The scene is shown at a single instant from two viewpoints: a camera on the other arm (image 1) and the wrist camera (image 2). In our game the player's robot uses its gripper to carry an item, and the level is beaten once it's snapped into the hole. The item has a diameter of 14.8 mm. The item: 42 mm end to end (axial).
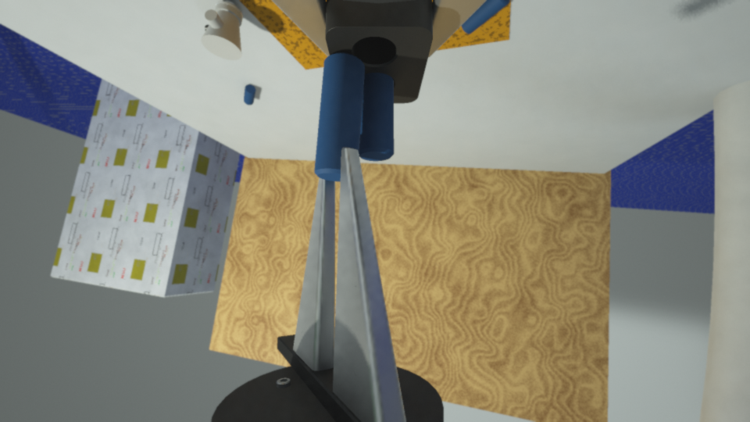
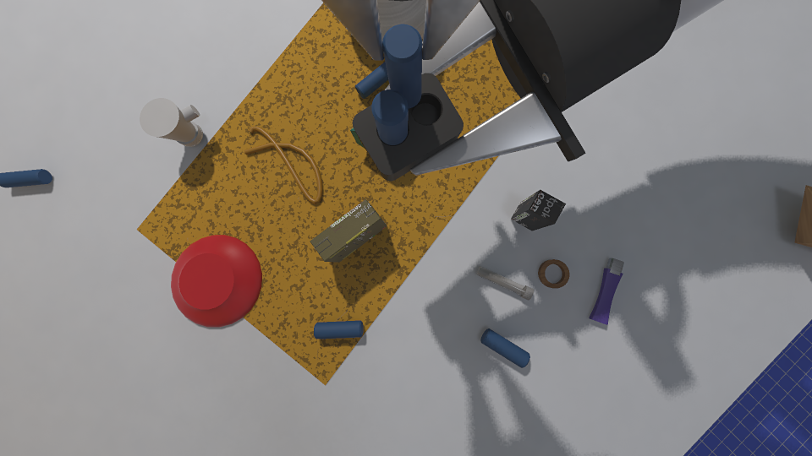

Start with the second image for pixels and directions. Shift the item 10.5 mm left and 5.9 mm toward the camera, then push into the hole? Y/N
No. That move goes the wrong way. Swing the item's back end 2 degrees right and 3 degrees toward the camera, pivoting on its tip. Shift the item 10.5 mm right and 5.9 mm toward the camera. Then slide it straight in.
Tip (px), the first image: [344, 63]
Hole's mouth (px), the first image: [374, 53]
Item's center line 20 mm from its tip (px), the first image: [340, 115]
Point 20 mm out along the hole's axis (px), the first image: [374, 107]
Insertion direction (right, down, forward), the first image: [0.00, -0.99, 0.12]
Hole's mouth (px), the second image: [426, 109]
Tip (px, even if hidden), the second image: [406, 95]
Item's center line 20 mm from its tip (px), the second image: [404, 73]
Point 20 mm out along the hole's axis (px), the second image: [429, 92]
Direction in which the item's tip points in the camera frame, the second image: [0.03, 0.04, 1.00]
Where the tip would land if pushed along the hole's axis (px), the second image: [406, 95]
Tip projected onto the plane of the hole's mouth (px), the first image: [344, 62]

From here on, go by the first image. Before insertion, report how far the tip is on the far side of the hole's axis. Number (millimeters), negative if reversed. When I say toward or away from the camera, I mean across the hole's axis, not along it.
+5.8

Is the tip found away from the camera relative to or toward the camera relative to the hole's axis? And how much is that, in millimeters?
Away, 5.8 mm
